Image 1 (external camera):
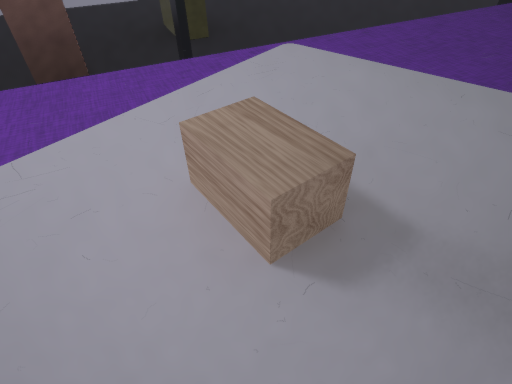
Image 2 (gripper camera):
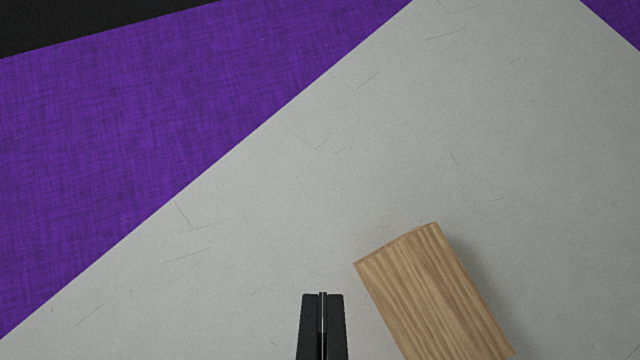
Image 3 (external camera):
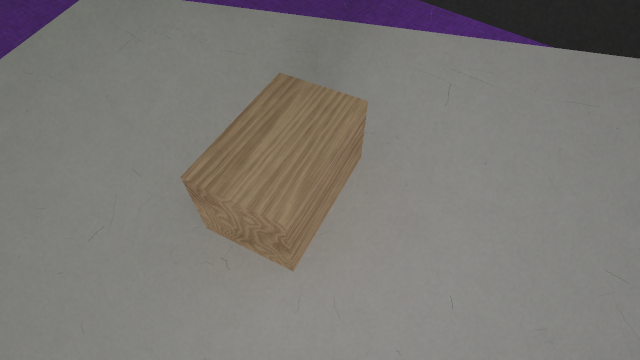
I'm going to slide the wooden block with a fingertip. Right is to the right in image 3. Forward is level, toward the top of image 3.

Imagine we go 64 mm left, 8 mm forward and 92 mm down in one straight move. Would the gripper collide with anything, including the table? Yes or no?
No
